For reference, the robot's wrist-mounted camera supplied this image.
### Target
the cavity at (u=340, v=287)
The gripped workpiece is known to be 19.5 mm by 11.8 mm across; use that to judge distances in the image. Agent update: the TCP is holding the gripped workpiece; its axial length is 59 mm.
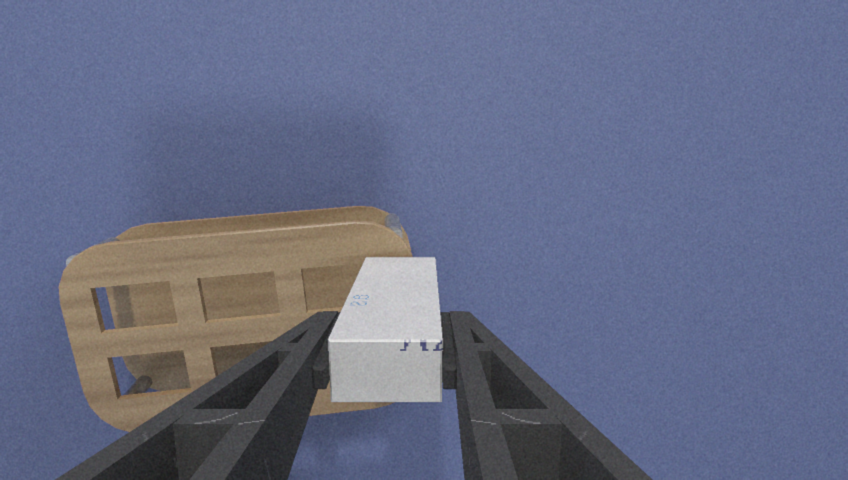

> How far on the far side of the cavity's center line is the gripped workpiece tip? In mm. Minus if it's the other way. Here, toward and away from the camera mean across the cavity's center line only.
-4.8
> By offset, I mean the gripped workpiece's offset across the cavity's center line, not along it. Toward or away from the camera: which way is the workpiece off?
Toward the camera
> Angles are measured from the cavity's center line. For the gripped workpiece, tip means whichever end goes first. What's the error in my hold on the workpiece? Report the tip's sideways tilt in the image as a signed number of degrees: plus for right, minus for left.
5.2°
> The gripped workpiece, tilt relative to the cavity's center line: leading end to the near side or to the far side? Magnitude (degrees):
Far side, 1.9 degrees
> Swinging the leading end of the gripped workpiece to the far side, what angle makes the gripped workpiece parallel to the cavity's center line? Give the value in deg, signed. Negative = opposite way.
-1.9
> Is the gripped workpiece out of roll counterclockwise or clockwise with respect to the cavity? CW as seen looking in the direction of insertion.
Clockwise
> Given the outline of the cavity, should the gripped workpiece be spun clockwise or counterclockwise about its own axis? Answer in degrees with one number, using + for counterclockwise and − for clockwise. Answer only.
4.1
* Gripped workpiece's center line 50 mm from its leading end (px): x=389, y=349
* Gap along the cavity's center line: 3.2 mm
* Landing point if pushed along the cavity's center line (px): x=400, y=273
